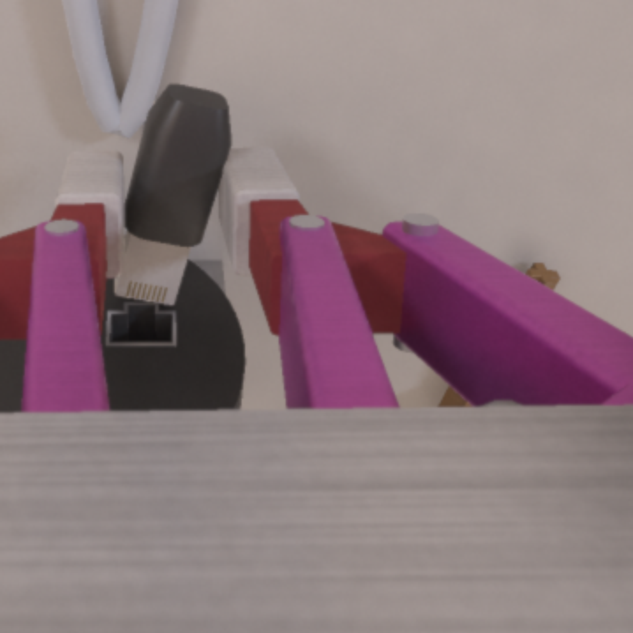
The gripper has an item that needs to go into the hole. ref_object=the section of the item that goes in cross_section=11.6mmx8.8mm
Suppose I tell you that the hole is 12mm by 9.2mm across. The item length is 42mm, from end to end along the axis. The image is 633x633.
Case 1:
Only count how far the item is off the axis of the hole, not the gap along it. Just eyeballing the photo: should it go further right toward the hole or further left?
It should go further left.
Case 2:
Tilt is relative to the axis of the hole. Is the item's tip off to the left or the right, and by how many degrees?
The left, 15°
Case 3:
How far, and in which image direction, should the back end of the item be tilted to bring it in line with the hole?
15° to the left
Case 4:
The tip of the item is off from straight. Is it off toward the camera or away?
toward
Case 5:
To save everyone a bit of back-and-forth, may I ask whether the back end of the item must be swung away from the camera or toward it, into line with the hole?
Toward
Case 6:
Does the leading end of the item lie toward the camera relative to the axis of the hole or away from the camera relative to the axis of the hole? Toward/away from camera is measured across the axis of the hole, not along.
away
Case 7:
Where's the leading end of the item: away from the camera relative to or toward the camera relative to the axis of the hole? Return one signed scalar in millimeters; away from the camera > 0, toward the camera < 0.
+7
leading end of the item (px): (143, 291)
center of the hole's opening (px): (141, 328)
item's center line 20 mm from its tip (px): (167, 203)
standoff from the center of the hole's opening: 2 mm
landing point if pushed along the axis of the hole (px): (143, 299)
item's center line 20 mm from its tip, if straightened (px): (141, 217)
